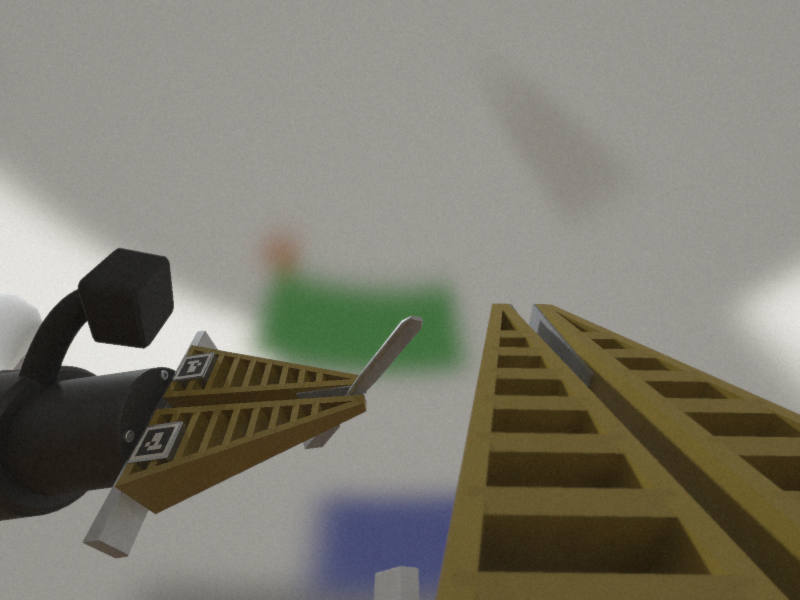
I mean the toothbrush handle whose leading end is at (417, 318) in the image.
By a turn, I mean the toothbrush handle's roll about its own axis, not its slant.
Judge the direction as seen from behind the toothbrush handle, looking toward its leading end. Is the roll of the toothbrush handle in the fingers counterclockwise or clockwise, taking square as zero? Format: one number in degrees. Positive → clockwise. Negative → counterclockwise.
19.0
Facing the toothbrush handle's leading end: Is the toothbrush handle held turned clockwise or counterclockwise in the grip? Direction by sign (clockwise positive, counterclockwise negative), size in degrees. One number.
-19.0
